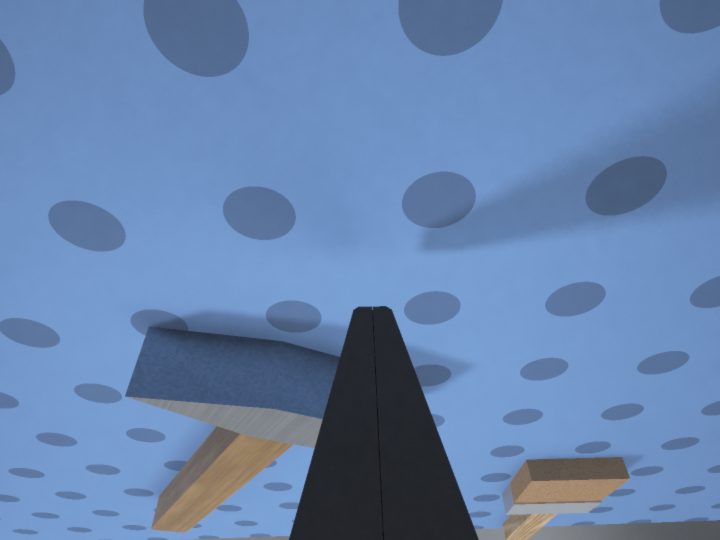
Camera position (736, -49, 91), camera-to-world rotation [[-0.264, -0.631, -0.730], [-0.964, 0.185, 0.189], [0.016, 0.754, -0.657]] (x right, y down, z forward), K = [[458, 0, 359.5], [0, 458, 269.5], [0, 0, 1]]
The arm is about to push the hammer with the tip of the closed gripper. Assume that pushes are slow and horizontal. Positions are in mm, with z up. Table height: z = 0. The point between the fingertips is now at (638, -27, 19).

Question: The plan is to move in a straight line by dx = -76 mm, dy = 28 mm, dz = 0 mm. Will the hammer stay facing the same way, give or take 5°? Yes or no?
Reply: No

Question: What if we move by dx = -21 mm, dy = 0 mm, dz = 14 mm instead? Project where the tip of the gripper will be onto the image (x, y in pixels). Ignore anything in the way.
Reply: (391, 396)

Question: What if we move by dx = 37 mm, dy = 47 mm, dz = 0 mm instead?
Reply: (133, 258)
